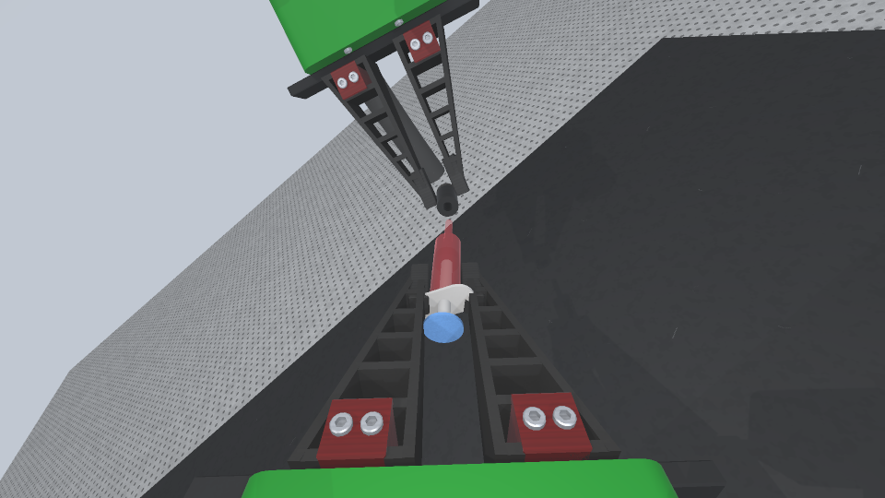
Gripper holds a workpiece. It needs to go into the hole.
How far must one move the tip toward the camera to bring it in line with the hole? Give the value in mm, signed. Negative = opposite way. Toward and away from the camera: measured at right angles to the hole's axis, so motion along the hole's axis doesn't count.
0.0
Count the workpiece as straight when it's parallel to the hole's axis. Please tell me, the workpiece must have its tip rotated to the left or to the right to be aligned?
To the left.
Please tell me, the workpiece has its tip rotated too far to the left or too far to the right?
Too far to the right.
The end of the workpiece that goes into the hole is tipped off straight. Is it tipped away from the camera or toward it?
toward
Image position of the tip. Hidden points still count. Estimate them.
(449, 222)
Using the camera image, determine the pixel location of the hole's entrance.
(447, 206)
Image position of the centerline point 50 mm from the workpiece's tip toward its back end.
(446, 274)
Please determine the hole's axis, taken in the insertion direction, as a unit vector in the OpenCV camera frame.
[-0.02, -0.51, 0.86]
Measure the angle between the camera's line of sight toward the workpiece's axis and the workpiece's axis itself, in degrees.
31°
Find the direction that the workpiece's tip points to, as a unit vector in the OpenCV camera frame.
[0.04, -0.58, 0.81]
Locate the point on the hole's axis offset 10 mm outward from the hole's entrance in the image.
(448, 213)
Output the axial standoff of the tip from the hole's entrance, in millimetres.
22.7 mm
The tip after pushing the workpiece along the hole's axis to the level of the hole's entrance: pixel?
(447, 206)
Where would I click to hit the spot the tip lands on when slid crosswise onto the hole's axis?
(448, 222)
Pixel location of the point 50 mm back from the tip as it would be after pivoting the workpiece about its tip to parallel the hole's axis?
(452, 267)
